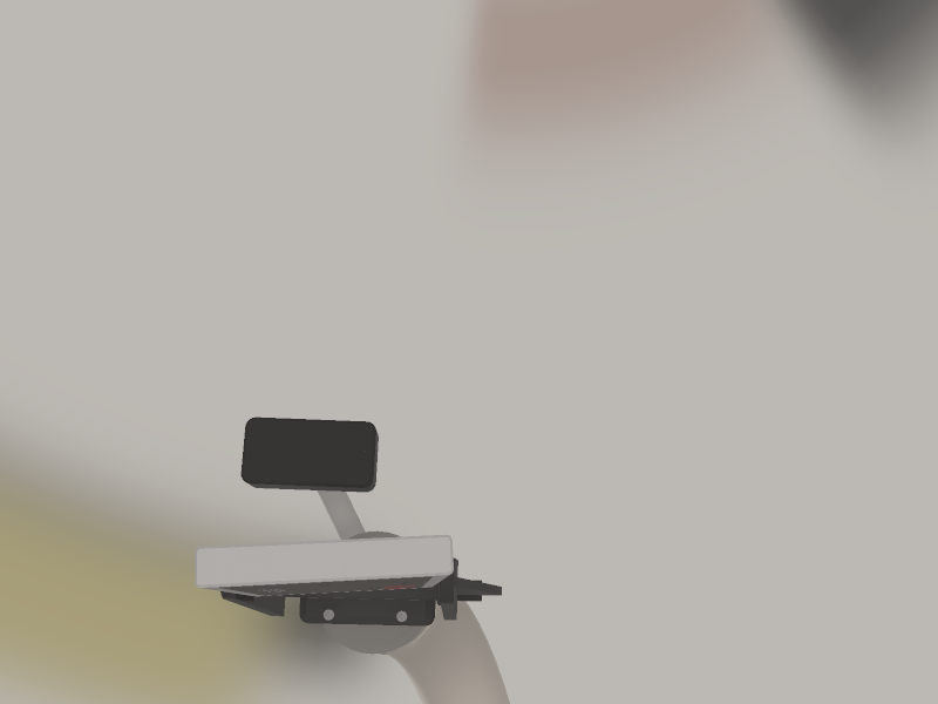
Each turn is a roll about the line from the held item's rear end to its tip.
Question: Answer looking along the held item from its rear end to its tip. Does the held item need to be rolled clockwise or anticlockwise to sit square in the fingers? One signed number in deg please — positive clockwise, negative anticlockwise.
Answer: -4
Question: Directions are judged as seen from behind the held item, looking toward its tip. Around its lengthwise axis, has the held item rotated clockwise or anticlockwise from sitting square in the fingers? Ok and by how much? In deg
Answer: clockwise, 4°
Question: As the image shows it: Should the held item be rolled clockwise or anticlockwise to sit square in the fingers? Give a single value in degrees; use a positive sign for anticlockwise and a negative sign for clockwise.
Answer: -4
